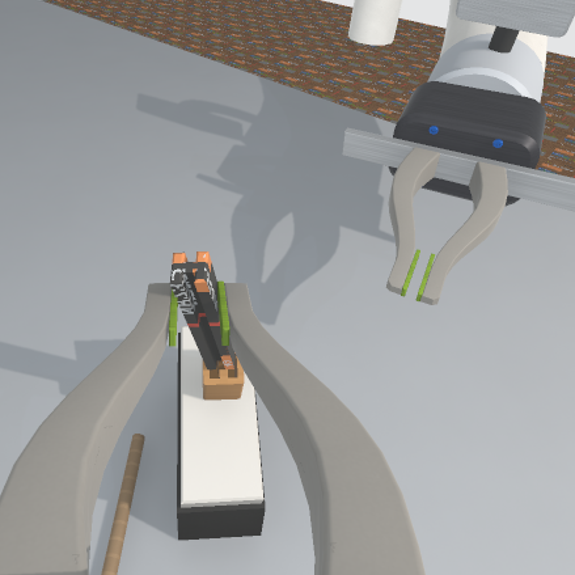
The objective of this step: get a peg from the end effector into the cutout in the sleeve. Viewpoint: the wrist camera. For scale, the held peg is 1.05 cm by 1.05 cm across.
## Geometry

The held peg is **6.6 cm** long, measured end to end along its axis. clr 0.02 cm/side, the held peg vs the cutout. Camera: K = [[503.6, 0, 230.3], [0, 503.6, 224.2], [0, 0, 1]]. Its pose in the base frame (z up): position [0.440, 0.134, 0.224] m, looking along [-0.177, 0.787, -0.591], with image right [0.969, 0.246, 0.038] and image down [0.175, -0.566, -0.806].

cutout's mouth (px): [223, 364]
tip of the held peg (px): [221, 357]
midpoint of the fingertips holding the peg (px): [197, 288]
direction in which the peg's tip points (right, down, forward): [0.13, 0.60, 0.79]
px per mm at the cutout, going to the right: 2.6
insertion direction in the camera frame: [-0.06, 0.60, 0.80]
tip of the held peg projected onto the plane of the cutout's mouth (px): [221, 358]
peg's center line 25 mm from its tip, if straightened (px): [224, 329]
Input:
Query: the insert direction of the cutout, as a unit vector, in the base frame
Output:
[-0.09, 0.28, -0.96]
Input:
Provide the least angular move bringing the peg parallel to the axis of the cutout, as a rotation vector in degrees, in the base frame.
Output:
[-2, 10, 3]
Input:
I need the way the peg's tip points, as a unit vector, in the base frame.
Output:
[0.09, 0.31, -0.95]
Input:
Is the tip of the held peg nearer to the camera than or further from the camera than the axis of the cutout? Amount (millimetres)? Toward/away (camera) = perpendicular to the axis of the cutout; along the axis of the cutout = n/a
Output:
2.3 mm further
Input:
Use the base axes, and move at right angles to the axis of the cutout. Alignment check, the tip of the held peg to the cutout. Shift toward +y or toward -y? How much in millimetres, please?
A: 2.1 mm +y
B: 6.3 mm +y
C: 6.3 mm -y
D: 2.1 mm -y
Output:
D
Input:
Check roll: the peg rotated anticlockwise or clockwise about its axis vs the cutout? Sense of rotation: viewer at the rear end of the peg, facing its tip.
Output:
clockwise
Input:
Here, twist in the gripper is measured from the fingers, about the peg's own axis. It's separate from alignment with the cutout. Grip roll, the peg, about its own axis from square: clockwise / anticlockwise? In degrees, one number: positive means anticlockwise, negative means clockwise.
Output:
-4
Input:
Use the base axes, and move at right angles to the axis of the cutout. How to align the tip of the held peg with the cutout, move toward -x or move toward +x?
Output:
+x
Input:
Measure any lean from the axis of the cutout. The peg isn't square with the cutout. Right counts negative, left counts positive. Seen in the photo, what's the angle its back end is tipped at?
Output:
11°
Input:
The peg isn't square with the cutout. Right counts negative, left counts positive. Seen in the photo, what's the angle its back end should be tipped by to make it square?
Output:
-11°
